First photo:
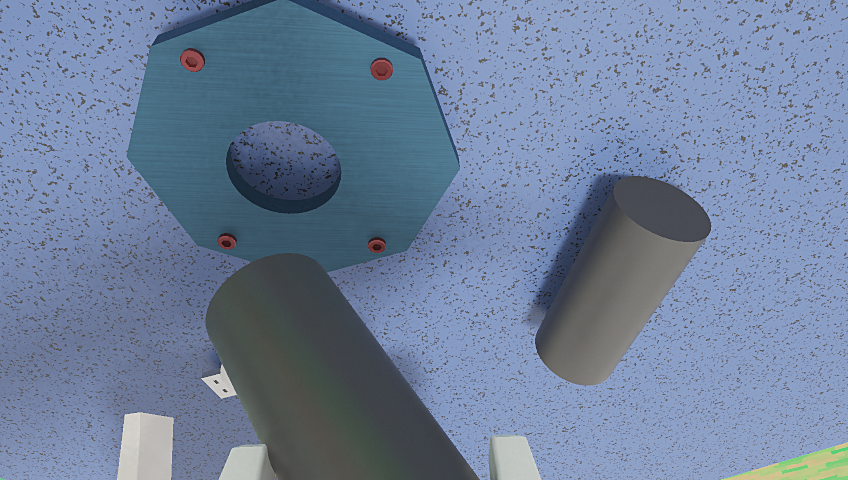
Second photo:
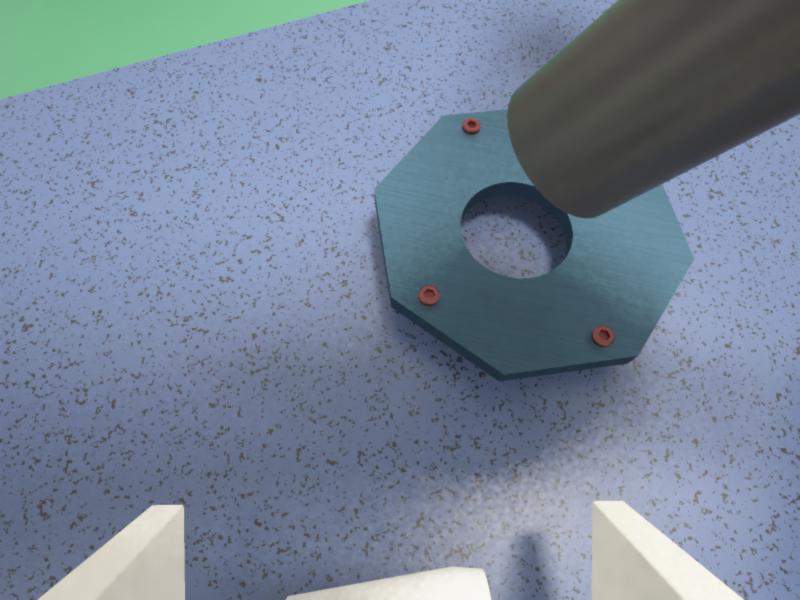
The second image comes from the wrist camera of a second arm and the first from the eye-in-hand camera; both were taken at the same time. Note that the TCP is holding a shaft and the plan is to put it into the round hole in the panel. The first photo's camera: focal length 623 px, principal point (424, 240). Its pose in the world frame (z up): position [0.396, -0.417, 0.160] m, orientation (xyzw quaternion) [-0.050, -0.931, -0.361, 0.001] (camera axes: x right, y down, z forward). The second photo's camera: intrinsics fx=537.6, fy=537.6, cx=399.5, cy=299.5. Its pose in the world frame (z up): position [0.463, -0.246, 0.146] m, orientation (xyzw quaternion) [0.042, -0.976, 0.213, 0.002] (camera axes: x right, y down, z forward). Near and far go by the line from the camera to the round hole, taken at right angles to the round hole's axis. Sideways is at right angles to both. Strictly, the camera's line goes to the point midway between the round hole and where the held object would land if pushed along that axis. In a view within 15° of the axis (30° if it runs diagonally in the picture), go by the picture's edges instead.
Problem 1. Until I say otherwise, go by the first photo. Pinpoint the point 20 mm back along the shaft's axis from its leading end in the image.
(308, 368)
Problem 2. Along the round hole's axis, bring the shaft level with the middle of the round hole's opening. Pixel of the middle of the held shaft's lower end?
(292, 193)
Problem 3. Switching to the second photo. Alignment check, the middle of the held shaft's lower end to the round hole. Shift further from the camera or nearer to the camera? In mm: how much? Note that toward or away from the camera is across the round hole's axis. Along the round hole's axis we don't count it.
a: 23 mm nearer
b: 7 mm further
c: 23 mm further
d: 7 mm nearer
b
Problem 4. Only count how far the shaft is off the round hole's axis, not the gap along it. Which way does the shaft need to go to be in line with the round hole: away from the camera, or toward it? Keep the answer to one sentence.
It needs to go away from the camera.
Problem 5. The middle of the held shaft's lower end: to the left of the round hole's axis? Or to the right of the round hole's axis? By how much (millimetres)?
3 mm right
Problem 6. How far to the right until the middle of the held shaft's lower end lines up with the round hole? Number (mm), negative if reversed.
-3
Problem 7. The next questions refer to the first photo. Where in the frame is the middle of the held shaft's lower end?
(270, 305)
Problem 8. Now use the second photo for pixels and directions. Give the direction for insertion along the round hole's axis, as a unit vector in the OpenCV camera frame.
[-0.02, 0.42, 0.91]
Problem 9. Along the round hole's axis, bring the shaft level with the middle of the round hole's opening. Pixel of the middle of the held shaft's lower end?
(517, 254)
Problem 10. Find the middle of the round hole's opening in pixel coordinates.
(516, 228)
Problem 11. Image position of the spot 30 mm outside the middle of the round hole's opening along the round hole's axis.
(547, 151)
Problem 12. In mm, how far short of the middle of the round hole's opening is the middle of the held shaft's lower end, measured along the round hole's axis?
40 mm
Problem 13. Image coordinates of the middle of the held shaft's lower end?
(564, 148)
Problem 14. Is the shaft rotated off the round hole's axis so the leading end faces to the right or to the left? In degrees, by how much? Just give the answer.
29° left
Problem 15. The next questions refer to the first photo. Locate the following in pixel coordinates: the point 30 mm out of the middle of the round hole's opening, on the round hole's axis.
(267, 248)
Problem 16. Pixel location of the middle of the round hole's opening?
(284, 170)
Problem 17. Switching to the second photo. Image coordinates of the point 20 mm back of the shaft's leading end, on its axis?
(661, 83)
